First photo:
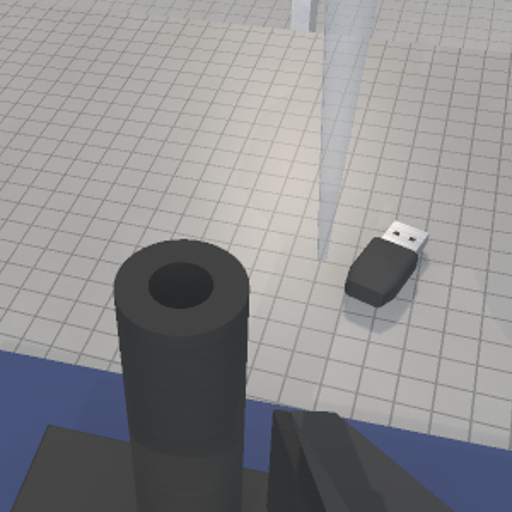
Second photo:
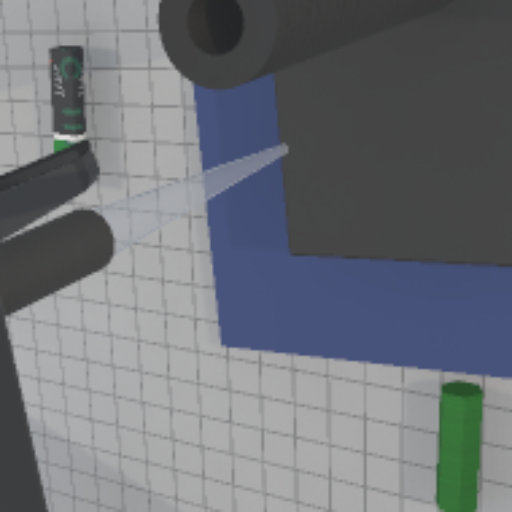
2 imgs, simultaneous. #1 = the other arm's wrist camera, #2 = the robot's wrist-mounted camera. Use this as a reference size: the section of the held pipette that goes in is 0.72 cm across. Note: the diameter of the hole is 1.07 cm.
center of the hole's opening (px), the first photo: (180, 284)
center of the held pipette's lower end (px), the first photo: (321, 259)
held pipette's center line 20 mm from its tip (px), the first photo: (332, 161)
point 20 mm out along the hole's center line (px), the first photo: (177, 189)
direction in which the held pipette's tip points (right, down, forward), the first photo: [0.09, 0.74, 0.67]
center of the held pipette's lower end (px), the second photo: (284, 148)
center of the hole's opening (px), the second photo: (215, 22)
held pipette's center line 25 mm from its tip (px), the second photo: (202, 186)
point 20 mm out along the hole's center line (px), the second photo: (145, 43)
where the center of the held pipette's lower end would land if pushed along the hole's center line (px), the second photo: (285, 148)
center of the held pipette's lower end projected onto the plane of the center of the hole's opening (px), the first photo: (321, 259)

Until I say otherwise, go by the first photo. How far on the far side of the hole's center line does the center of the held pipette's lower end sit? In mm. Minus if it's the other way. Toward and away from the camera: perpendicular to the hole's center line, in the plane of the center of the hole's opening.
7.3

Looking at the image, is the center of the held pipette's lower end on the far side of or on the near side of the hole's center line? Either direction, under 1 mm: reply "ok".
far side

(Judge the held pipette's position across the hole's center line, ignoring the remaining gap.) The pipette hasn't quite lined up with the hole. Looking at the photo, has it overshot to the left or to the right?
It has overshot to the right.

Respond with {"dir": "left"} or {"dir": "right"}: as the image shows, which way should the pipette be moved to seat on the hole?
{"dir": "left"}
